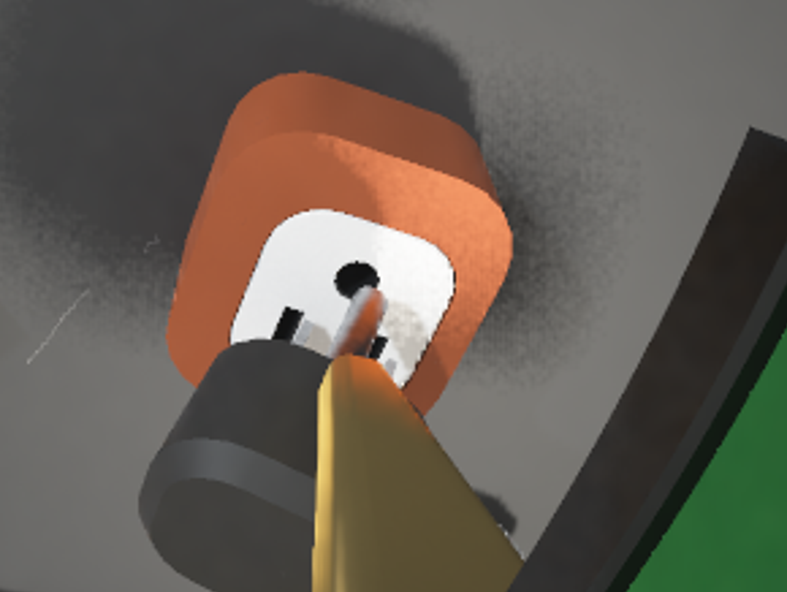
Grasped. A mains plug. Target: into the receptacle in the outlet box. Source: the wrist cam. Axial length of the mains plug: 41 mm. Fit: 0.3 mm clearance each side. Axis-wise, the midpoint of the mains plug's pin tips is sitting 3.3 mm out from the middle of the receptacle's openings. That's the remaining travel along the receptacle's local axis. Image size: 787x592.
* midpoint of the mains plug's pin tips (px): [356, 329]
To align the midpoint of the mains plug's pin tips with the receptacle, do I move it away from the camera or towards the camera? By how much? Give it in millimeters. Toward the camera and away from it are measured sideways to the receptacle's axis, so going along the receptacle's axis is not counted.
0 mm
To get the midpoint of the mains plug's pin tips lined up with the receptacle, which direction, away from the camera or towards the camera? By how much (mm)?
0 mm
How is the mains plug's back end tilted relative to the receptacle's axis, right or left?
left
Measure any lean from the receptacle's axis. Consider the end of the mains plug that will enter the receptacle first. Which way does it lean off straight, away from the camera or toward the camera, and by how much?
Toward the camera, 4°
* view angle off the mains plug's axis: 41°
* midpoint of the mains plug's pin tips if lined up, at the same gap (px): [341, 328]
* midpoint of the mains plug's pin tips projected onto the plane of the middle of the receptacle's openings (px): [356, 316]
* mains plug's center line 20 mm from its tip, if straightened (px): [362, 422]
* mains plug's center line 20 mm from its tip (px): [312, 429]
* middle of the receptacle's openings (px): [341, 315]
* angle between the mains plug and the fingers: 27°
